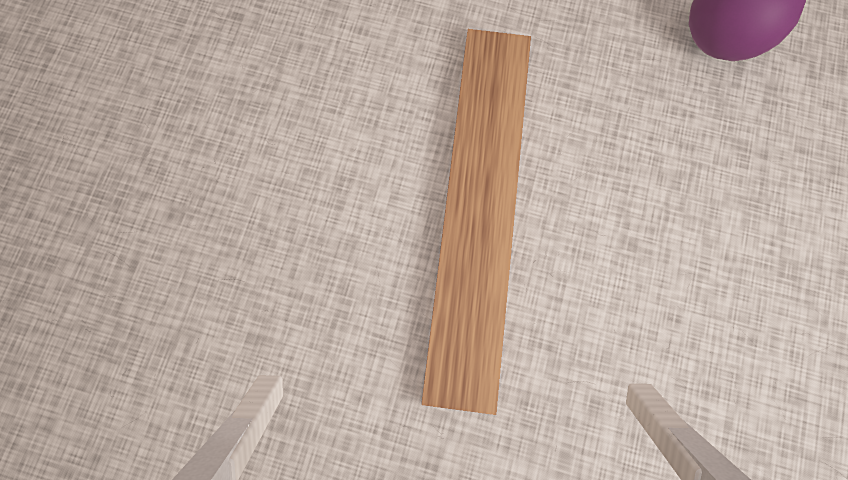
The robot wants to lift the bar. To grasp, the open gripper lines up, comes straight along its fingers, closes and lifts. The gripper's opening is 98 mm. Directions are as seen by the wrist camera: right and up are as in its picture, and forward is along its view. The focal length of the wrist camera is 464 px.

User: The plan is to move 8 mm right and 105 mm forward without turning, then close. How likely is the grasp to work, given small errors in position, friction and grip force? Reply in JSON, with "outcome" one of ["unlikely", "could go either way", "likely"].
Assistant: {"outcome": "could go either way"}

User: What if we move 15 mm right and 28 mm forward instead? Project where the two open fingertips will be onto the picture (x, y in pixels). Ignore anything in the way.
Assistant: (352, 360) and (634, 366)

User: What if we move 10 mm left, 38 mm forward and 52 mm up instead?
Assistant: (288, 213) and (554, 219)

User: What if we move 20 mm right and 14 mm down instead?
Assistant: (354, 434) and (698, 442)

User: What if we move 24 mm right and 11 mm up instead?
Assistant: (365, 348) and (708, 356)
